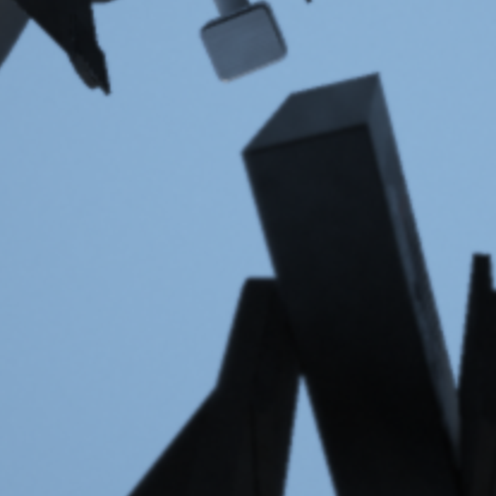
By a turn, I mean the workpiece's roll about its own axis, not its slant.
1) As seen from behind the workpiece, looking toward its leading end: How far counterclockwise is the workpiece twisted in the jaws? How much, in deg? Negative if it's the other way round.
17
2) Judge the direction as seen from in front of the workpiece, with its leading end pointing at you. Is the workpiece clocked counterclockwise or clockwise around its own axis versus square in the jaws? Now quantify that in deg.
clockwise, 17°
